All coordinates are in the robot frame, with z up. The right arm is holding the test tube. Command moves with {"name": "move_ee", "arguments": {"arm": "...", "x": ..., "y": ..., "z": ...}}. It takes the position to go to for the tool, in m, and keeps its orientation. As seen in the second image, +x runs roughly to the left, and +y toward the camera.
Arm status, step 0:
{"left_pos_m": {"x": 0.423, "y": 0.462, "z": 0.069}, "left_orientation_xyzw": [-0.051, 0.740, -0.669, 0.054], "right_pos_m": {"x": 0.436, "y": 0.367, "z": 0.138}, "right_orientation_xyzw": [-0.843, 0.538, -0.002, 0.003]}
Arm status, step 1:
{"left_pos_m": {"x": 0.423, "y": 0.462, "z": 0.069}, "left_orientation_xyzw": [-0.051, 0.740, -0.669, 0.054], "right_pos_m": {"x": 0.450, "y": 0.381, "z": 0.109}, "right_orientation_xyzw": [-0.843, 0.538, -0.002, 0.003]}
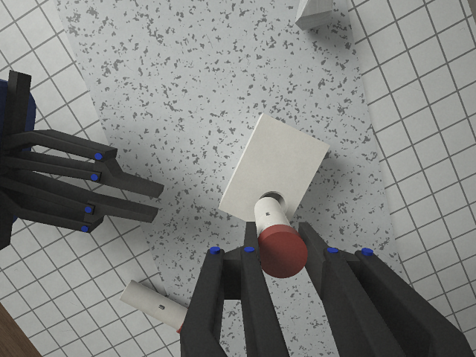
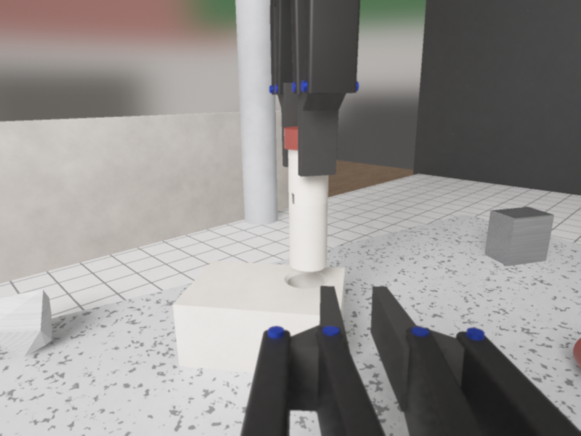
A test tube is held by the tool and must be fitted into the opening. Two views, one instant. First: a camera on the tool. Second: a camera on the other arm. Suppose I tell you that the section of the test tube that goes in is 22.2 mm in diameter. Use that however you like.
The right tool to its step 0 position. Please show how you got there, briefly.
Now at {"x": 0.450, "y": 0.381, "z": 0.109}
Move by {"x": -0.014, "y": -0.014, "z": 0.029}
x: 0.450 - 0.014 = 0.436
y: 0.381 - 0.014 = 0.367
z: 0.109 + 0.029 = 0.138
Answer: {"name": "move_ee", "arguments": {"arm": "right", "x": 0.436, "y": 0.367, "z": 0.138}}
